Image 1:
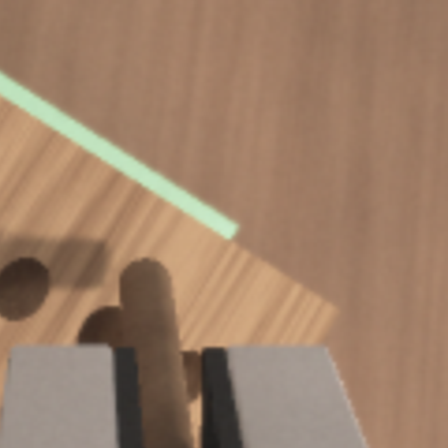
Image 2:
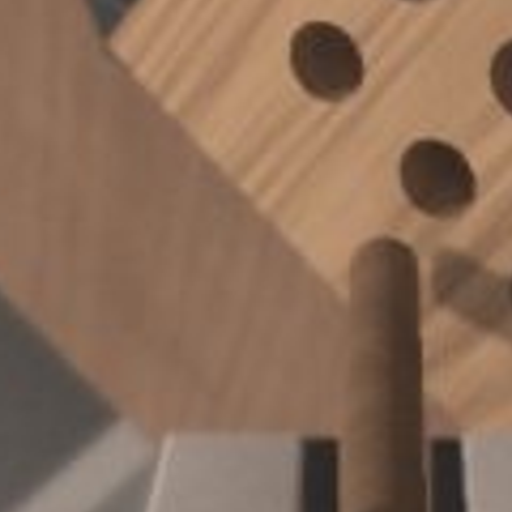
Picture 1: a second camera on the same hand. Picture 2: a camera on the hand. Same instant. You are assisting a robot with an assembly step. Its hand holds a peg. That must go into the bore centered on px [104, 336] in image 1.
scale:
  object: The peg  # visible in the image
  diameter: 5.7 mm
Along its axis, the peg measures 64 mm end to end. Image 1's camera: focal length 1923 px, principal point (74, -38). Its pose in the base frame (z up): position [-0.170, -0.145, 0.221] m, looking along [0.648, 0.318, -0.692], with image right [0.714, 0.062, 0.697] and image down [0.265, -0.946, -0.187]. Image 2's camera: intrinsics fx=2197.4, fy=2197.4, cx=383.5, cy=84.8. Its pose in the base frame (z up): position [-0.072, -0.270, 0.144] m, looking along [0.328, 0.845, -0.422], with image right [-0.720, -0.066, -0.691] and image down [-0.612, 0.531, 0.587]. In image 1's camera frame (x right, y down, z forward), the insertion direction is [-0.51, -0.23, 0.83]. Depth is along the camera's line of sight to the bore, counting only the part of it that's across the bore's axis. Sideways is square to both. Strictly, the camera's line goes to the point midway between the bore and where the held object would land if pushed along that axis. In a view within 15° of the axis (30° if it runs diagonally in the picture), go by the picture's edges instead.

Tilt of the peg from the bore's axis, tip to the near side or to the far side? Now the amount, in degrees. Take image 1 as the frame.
Far side, 23°
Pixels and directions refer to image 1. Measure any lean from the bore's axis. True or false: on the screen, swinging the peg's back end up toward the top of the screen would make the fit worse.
False
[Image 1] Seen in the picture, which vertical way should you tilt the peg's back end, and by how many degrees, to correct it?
Up, 19°
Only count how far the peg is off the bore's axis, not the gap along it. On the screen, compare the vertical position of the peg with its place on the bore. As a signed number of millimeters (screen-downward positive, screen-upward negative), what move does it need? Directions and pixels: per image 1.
+7.3 mm
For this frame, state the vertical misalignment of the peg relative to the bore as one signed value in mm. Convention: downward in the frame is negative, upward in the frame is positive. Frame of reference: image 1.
+7.3 mm
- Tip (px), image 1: (145, 281)
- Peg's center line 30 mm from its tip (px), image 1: (159, 419)
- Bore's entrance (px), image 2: (437, 179)
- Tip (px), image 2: (384, 266)
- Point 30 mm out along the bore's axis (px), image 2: (229, 344)
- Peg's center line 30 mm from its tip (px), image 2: (384, 476)
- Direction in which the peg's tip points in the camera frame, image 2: [0.00, -0.41, 0.91]
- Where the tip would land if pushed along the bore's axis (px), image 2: (404, 249)
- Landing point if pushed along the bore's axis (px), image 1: (128, 270)
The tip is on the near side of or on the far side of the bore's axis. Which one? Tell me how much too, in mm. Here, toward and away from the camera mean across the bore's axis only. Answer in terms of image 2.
Far side, 7.2 mm
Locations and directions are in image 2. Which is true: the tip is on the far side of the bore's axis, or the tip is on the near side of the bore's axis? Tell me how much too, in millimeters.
Far side, 7.2 mm
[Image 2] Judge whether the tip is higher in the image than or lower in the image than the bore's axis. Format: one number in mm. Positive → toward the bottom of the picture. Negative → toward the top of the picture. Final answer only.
2.7
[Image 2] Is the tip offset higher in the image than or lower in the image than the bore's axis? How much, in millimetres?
Lower, 2.7 mm
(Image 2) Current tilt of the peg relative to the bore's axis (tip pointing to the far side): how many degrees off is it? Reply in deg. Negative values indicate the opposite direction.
22
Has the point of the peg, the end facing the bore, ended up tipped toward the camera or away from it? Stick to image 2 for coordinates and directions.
Away from it
